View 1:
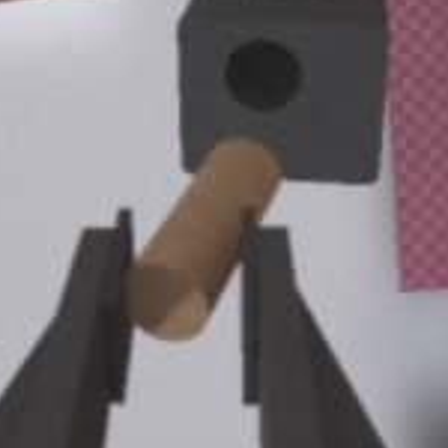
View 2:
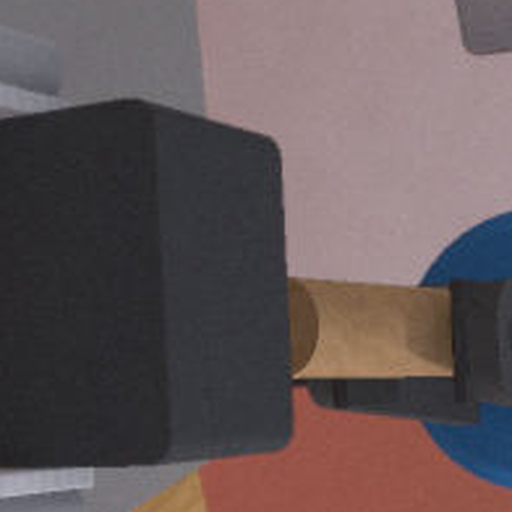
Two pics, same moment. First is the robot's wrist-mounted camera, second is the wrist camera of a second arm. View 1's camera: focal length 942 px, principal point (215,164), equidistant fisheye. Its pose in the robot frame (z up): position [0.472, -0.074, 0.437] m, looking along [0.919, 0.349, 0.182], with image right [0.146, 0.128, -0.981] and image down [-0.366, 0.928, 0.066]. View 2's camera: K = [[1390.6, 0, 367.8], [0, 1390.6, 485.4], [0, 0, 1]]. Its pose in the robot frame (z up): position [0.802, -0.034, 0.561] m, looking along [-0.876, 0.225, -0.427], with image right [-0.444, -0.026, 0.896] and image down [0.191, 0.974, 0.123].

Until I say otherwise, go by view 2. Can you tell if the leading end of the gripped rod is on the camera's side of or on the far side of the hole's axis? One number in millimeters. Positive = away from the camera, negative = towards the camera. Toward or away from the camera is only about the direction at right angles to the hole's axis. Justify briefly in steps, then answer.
View 2: tip at (279,327), hole at (160,254)
View 1: tip at (243,173), hole at (263,76)
Let g be the gap along the axis, d the offset away from view 2's camera, and s the offset downward in view 2
s ≈ 8.1 mm
In view 2 it looks 17.4 mm out along the axis: 0.58 g - 0.82 d + 0.03 s = 17.4
In view 1 it looks 0.9 mm across the axis (right is positive): 0.94 d + 0.35 s = 0.9
Solving: g = 26.7 mm, d = -2.1 mm
=> -2.1

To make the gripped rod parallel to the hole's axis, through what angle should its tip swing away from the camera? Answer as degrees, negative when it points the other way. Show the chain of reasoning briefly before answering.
Tip at (279,327)
30 mm back along its center line: (403,331)
If it were straight, that would be at (374,332)
The difference has a component of 30.1 px towards the camera
At about 5.69 px/mm, that's 30.1 / 5.69 = 5.3 mm
Its back end leans asin(5.3 / 30) = 10° that way, so its tip points away from the camera
=> -10
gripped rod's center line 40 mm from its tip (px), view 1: (167,297)
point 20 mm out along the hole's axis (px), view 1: (253,117)
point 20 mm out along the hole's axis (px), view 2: (246,264)
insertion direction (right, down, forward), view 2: [-0.45, 0.08, -0.89]
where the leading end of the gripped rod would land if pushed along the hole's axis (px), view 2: (170,322)
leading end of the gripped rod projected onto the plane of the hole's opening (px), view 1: (258,112)

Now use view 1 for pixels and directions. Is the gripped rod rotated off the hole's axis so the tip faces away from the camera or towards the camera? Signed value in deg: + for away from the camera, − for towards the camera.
-3

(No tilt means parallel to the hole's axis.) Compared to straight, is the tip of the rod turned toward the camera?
Yes
